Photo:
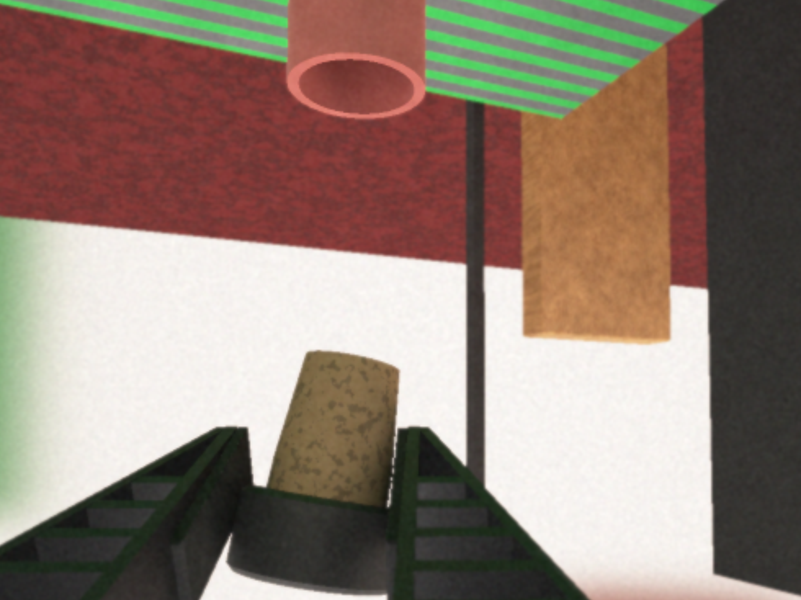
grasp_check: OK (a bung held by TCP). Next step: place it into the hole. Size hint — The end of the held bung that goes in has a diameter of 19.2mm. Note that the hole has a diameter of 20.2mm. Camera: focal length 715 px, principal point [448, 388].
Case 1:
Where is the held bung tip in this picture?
[353, 363]

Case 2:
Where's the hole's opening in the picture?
[357, 88]

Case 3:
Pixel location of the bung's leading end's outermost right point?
[400, 371]

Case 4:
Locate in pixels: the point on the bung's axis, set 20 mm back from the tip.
[330, 483]

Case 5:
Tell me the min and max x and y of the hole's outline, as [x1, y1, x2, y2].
[298, 59, 414, 114]

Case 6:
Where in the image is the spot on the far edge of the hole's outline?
[356, 113]

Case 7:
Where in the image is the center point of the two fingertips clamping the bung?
[325, 456]

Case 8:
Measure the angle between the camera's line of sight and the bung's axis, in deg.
80°

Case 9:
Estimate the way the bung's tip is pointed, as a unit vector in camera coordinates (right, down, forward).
[0.16, -0.97, 0.16]

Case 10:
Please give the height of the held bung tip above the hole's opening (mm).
48.7 mm

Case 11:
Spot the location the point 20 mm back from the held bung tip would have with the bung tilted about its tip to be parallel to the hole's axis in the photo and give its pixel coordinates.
[352, 484]

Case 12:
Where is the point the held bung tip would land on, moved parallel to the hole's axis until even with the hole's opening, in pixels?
[355, 76]

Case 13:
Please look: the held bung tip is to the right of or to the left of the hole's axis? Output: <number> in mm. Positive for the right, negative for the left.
-0.2

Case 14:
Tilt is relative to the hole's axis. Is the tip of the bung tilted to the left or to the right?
The tip is tilted to the right.

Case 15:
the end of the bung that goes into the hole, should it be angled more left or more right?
left

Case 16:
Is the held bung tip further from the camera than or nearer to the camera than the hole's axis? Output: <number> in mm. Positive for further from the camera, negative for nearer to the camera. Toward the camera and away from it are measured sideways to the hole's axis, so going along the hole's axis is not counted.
-4.3

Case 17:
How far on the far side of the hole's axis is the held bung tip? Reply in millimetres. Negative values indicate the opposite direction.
-4.3
